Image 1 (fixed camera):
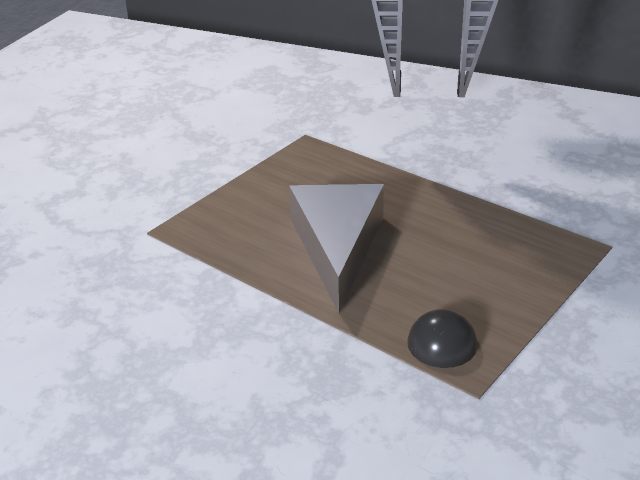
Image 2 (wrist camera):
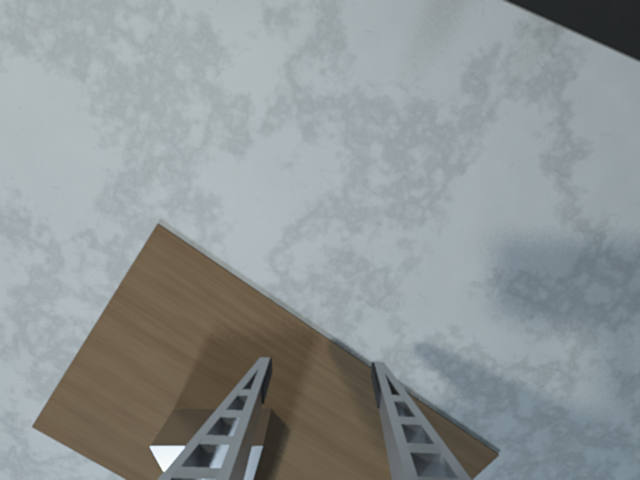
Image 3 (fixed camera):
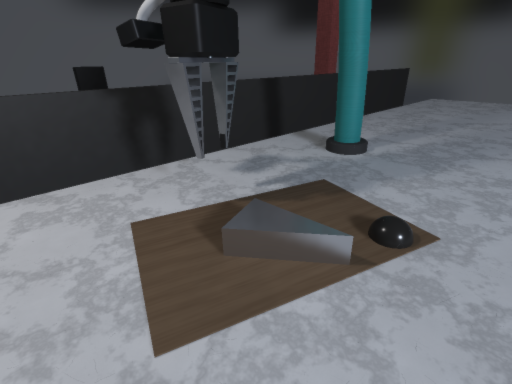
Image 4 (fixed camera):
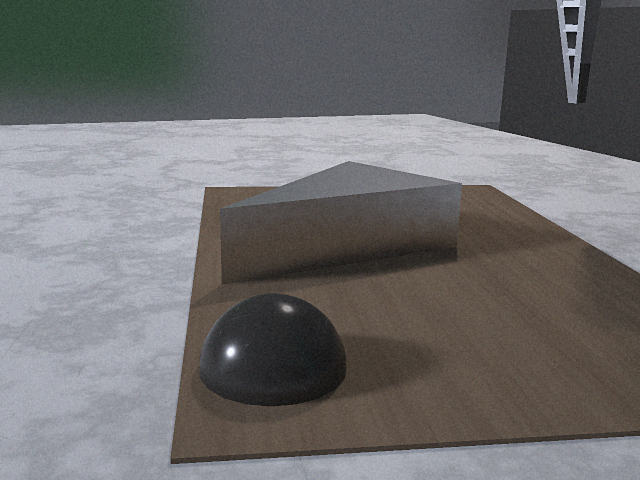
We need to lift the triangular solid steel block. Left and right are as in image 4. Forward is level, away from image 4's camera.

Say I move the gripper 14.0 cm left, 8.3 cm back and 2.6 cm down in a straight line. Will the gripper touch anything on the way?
No.
